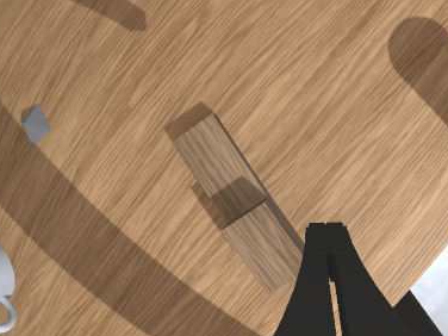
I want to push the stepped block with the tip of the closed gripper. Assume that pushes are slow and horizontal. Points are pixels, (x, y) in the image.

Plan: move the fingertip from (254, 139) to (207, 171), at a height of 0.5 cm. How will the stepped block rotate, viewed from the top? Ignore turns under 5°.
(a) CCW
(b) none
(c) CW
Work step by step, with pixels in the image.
In the image, it goes mostly left.
The center of mass is at (252, 217).
The push's line passes above the center of mass.
Pushing left, above the center of mass, turns it counterclockwise.
Answer: a
